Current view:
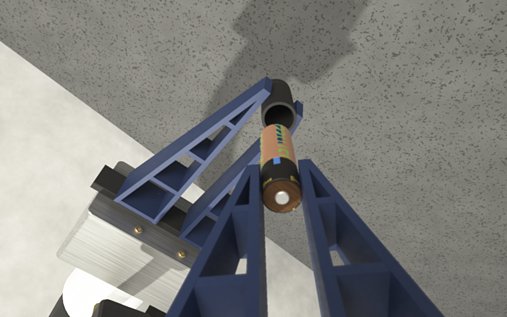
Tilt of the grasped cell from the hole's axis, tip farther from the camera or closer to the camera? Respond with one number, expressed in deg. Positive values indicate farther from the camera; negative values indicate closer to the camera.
1
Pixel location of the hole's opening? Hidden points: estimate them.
(279, 118)
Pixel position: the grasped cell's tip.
(275, 138)
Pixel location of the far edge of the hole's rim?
(280, 132)
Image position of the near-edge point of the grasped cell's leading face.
(273, 123)
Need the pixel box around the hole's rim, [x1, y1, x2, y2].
[264, 104, 293, 132]
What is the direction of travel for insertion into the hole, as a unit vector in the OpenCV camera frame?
[0.01, -0.47, 0.88]
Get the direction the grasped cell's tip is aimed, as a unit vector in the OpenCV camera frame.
[0.00, -0.45, 0.89]
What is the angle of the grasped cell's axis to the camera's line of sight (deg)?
24°
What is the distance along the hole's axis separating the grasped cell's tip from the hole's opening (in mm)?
23.6 mm
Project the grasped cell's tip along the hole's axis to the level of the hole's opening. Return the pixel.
(273, 118)
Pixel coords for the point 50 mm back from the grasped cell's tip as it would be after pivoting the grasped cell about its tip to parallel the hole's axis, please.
(281, 199)
